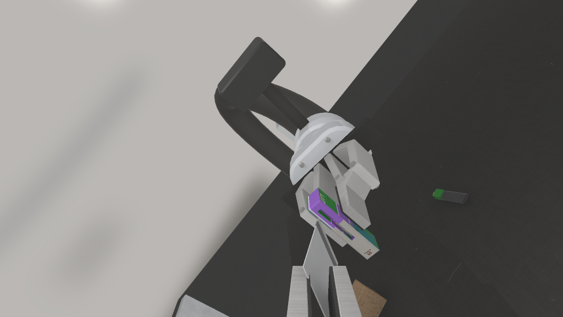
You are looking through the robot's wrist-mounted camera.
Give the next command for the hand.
Swing the grasped strip's tail end 8.9° right and 12.0° farther from the camera, pivoting on its leading end. Roll it 22.3° counterclockwise, as seen from its tail end. Shift the grasped strip 7.0 mm right. Then slide it straight in.
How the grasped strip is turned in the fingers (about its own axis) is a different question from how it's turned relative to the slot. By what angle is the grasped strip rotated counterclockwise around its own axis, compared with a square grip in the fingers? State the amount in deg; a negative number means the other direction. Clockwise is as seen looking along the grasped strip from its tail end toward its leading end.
22.9
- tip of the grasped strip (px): (327, 240)
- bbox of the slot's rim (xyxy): [318, 209, 355, 240]
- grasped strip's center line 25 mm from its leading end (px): (323, 264)
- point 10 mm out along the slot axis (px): (339, 235)
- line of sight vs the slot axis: 35.2°
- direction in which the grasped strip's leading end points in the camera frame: [0.21, -0.21, 0.96]
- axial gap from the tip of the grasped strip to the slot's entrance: 13.7 mm
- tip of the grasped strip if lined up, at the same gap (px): (339, 238)
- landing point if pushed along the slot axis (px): (325, 227)
